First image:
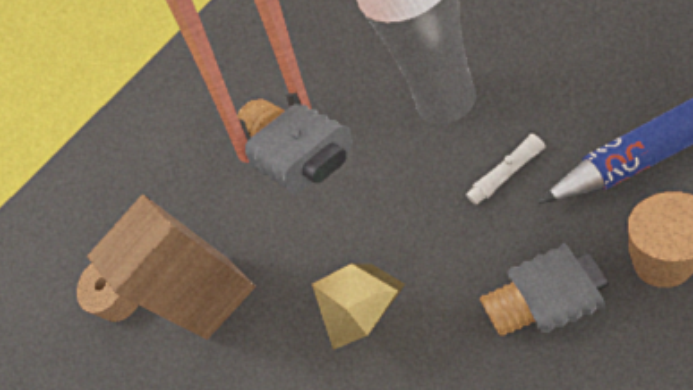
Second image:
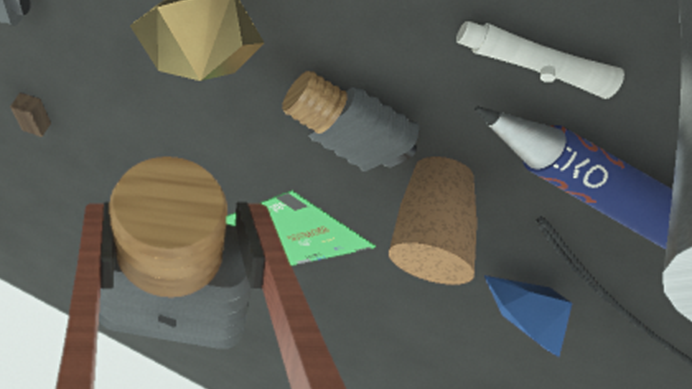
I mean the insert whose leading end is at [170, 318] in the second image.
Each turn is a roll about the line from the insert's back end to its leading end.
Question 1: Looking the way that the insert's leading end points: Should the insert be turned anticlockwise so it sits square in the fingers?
Yes
